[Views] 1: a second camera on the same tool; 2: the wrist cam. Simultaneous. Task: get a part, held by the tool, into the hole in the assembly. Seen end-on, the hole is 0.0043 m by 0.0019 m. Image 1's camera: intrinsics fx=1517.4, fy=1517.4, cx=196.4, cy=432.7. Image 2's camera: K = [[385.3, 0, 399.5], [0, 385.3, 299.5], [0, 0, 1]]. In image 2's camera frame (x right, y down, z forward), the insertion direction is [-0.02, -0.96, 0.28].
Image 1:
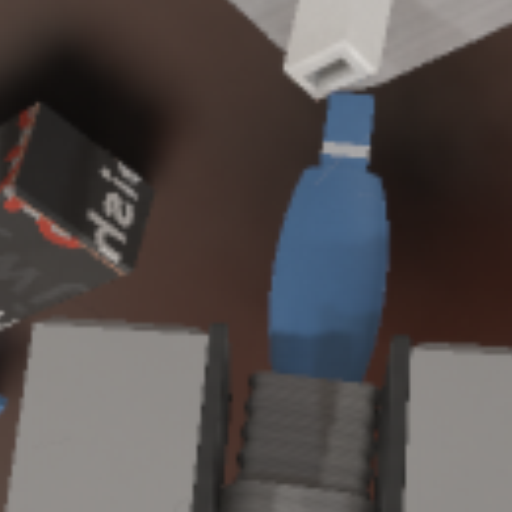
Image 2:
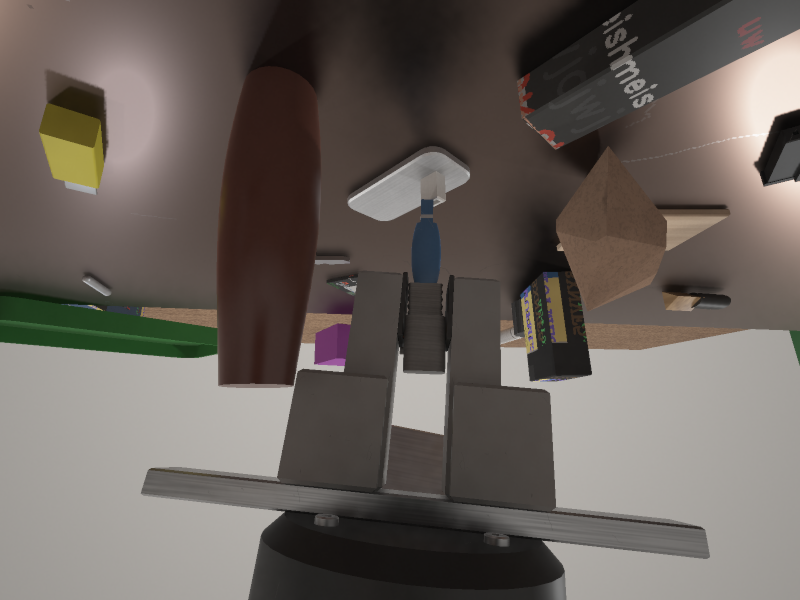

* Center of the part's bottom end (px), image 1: (352, 98)
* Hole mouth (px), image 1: (329, 74)
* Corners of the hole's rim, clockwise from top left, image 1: (302, 76), (342, 57), (356, 71), (317, 90)
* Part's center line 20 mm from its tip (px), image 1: (326, 298)
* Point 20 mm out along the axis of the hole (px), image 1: (288, 269)
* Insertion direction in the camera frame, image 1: [0.20, -0.86, 0.47]
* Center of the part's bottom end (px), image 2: (427, 200)
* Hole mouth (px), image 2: (433, 203)
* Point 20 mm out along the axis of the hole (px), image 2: (436, 261)
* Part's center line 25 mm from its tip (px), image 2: (425, 274)
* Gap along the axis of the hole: 0.3 mm
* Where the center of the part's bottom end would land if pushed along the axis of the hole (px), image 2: (427, 199)
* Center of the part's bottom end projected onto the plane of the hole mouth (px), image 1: (352, 96)
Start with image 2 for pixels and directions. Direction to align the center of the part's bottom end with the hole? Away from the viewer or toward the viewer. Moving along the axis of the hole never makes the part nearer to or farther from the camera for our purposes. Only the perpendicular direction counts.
Away
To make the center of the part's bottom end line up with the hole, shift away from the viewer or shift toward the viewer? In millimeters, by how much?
2.4 mm away
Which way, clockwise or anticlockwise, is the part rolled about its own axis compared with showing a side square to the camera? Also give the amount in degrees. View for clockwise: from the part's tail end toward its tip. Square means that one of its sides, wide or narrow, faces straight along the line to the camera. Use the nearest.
Unclear from this view: somewhere between 21° clockwise and 17° anticlockwise. I'd look again from closer, or from another side.
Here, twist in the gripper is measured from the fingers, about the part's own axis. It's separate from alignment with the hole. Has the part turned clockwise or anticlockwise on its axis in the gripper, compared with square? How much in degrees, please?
Unclear from this view: somewhere between 26° clockwise and 4° anticlockwise. I'd look again from closer, or from another side.
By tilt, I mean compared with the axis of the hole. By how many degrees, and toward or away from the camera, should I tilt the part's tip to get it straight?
2 degrees, toward the camera.
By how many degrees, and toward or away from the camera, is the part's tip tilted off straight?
2 degrees, away from the camera.
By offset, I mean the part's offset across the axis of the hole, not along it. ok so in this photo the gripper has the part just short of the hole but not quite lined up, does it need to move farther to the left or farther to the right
farther to the right
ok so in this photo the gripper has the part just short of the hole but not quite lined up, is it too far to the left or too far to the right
too far to the left
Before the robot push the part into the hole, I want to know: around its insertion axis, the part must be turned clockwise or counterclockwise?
Counterclockwise
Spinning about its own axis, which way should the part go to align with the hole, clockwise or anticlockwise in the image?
It should go anticlockwise.
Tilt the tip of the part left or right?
Left
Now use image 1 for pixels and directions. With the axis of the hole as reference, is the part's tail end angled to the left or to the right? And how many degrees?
3° right
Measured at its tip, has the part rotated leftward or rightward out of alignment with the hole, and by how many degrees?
Leftward, 3°
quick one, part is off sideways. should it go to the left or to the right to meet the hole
to the left
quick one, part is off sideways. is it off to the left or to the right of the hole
to the right
